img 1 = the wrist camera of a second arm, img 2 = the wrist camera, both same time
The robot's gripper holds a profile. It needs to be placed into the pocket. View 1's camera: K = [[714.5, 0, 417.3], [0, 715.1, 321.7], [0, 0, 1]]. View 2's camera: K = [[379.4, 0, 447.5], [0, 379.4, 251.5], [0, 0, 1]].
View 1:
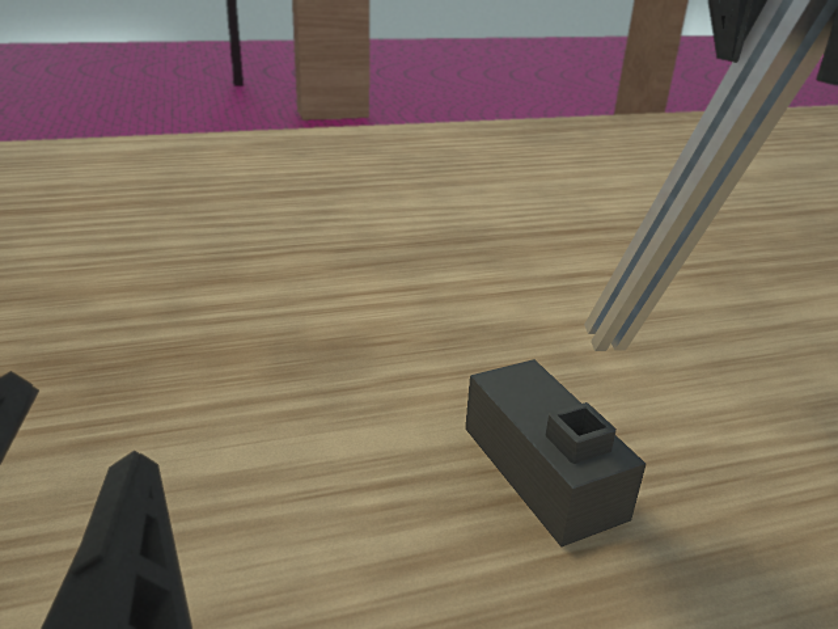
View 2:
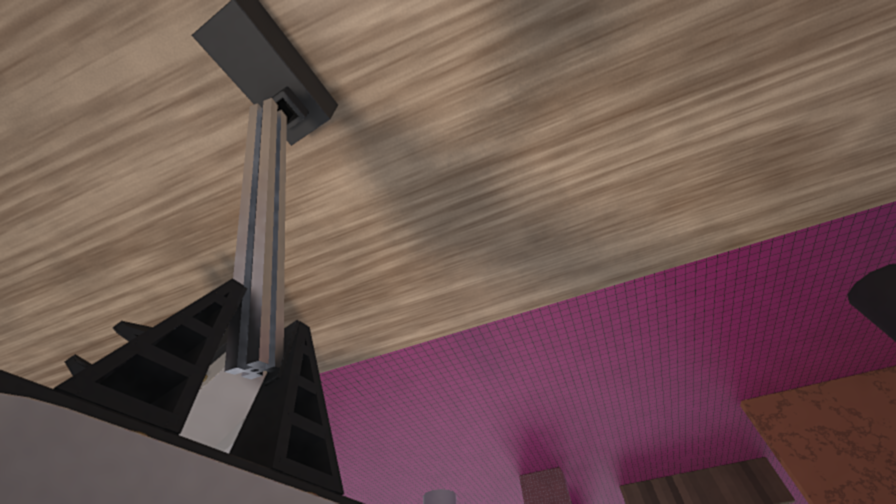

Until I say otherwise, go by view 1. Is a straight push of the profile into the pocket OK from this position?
No. Tilt the profile's tail end 14 degrees left and 16 degrees farther from the camera, pivoting on its tip. Twist it 13 degrees counterclockwise, as seen from its tail end. Move the profile 2 mm left and 9 mm closer to the camera. Then slide it straight in.

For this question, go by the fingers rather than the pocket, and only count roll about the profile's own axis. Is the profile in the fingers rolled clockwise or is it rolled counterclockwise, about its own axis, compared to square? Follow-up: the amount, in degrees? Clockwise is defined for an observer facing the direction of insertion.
clockwise, 21 degrees
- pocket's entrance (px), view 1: (582, 420)
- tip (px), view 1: (604, 337)
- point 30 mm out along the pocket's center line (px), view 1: (598, 337)
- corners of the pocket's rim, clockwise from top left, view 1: (558, 415), (585, 407), (606, 426), (578, 435)
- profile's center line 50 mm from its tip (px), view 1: (681, 212)
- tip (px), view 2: (268, 111)
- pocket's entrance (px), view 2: (282, 113)
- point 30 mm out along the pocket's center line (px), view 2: (261, 136)
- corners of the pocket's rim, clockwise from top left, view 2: (266, 109), (282, 97), (298, 116), (282, 127)
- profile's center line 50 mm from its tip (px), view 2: (263, 201)
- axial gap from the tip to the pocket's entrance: 25 mm
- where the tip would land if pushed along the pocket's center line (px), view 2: (285, 94)
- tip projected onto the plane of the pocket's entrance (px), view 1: (591, 404)
